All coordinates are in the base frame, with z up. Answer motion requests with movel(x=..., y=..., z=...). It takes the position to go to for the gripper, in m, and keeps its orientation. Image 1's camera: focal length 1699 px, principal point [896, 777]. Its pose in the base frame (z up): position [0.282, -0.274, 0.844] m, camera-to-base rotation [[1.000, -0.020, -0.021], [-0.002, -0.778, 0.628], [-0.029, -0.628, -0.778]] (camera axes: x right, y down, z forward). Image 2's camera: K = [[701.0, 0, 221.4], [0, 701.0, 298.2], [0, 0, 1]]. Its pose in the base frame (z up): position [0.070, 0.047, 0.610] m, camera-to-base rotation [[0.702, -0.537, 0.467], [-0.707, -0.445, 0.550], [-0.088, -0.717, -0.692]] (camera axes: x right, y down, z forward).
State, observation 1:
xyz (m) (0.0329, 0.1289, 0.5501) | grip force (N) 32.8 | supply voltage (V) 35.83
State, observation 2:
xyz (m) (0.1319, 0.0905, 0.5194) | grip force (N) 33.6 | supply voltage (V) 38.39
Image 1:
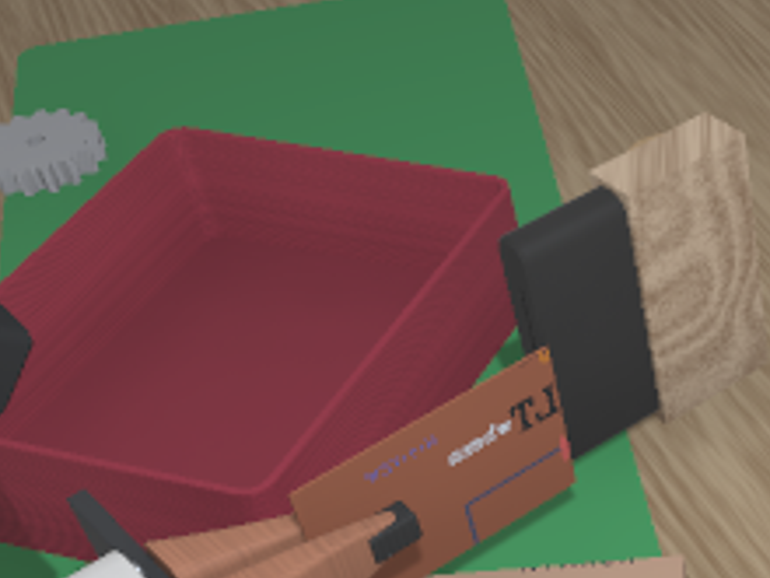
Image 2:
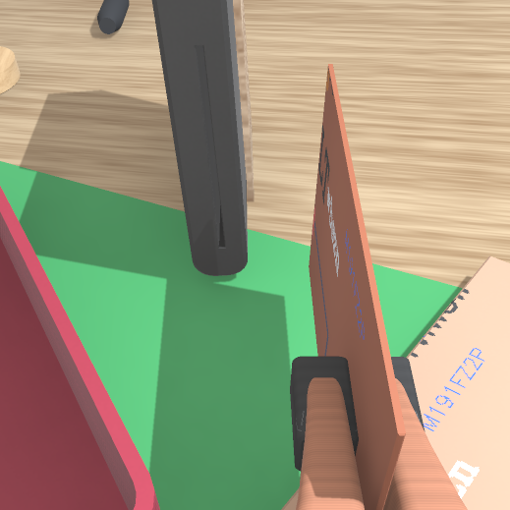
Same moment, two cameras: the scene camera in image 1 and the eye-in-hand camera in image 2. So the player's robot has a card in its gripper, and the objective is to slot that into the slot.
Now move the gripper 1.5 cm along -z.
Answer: movel(x=0.1319, y=0.0905, z=0.5044)

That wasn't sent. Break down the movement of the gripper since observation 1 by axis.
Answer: (0.0990, -0.0384, -0.0307)

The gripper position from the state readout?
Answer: (0.1319, 0.0905, 0.5194)

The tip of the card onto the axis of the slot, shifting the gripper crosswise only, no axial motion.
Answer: movel(x=0.1151, y=0.1080, z=0.5202)
